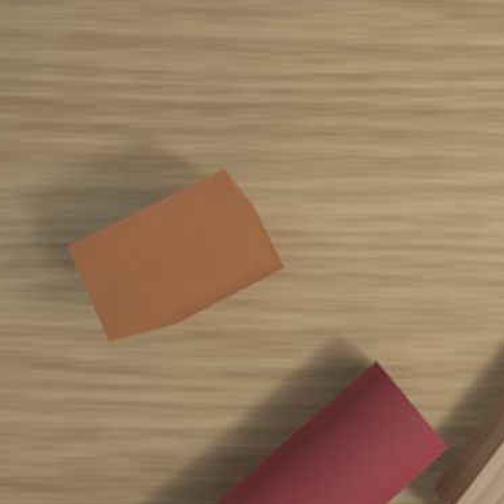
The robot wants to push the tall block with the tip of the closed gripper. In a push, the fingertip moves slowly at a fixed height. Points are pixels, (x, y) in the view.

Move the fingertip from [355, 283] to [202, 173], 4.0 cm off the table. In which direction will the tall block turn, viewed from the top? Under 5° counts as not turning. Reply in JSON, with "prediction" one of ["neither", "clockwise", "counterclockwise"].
{"prediction": "counterclockwise"}
